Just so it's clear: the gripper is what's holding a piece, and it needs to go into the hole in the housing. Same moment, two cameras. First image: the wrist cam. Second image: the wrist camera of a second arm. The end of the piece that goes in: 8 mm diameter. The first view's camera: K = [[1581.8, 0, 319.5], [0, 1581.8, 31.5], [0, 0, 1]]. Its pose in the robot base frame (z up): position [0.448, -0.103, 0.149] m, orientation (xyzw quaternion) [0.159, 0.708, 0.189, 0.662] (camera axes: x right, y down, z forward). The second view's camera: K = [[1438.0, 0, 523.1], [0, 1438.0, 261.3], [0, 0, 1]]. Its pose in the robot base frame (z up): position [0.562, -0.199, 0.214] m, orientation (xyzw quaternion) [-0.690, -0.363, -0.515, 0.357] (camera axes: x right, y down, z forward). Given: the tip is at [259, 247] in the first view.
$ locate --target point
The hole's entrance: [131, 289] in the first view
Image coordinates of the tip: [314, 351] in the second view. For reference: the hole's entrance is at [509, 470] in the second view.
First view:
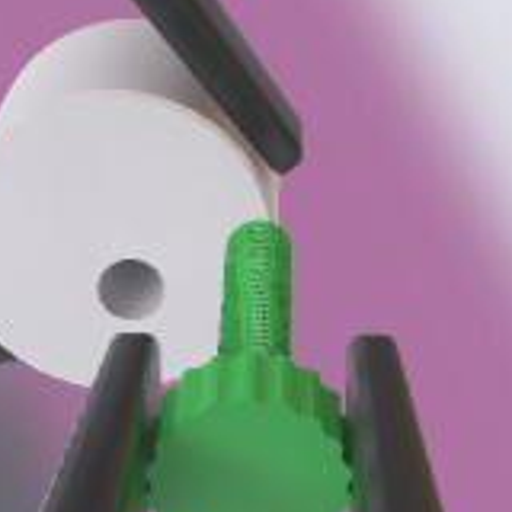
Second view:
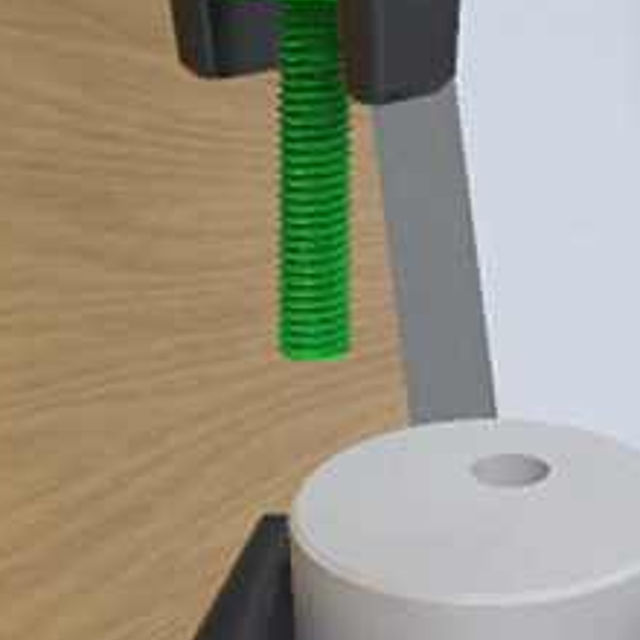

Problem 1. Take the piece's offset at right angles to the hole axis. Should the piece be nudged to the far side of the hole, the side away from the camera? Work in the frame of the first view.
Yes
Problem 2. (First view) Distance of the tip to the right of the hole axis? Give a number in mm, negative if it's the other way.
15
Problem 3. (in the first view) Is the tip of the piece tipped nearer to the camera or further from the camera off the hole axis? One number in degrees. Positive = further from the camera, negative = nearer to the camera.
-3.7
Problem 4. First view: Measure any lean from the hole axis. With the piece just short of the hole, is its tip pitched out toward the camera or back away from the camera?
Out toward the camera
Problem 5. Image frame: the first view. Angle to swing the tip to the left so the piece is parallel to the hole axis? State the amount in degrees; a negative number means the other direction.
-0.8
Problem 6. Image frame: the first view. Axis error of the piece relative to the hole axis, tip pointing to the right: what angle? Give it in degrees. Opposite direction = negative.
-0.8
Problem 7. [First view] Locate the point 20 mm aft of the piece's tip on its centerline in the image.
[255, 337]
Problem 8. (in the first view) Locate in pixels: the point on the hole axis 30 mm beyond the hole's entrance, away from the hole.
[103, 410]
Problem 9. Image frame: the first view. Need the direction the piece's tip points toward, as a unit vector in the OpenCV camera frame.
[-0.01, -0.35, 0.94]
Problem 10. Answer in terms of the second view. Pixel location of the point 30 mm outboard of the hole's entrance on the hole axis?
[508, 203]
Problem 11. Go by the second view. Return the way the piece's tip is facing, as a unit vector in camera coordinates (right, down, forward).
[-0.04, 0.97, 0.24]
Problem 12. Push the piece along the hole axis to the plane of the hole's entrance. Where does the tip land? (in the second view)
[319, 468]
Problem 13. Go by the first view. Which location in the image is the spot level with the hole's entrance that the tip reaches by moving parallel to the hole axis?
[261, 202]
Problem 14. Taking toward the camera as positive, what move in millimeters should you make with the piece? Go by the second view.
2 mm
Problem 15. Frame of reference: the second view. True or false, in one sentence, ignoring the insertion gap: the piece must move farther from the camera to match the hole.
False, it must not move farther from the camera.
